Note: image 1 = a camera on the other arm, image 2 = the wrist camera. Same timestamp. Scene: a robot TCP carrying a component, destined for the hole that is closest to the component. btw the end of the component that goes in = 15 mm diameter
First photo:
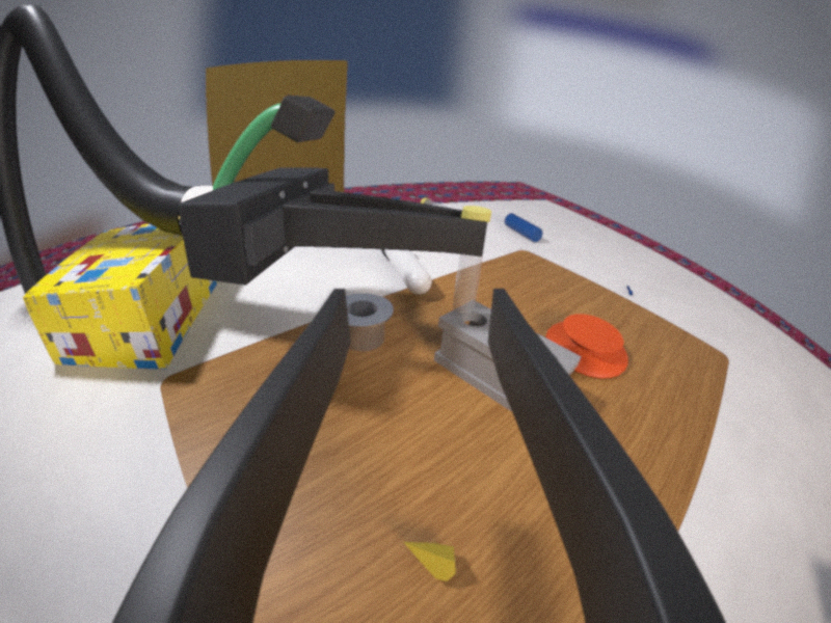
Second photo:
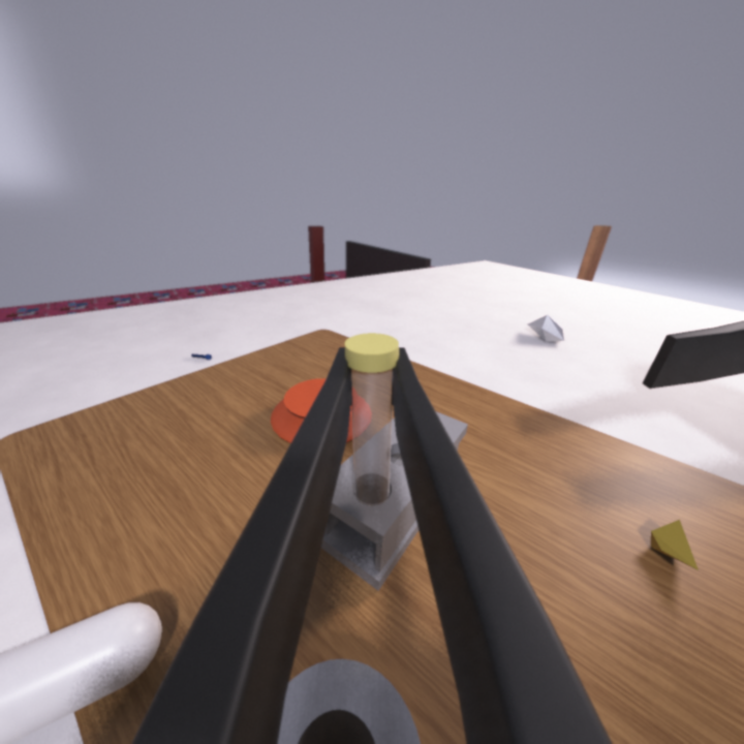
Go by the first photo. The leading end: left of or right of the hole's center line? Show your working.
Leading end at (463, 309), hole at (474, 319)
Gap along the axis ≈ 6.5 mm
Pushed straight in, it lands at (461, 317)
Its miss has a component of 12.8 px left
Scale that way ≈ 1.42 px/mm
Offset = 12.8 / 1.42 = 9.0 mm
Answer: Left

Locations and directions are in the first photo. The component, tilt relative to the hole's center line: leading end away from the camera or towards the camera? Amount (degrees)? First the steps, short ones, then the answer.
Leading end at (463, 309)
50 mm back along its center line: (473, 241)
If it were straight, that would be at (473, 242)
The difference has a component of 1.1 px away from the camera
At about 0.55 px/mm, that's 1.1 / 0.55 = 2.0 mm
Its top leans asin(2.0 / 50) = 2° that way, so its leading end points towards the camera
Answer: Towards, 2°
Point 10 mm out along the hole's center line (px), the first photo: (476, 307)
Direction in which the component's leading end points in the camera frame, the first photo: [-0.07, 0.86, 0.51]
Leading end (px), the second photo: (371, 493)
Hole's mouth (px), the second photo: (372, 487)
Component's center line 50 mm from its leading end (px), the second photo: (371, 396)
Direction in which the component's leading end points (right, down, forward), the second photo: [0.00, 0.88, 0.48]
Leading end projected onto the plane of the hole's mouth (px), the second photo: (371, 503)
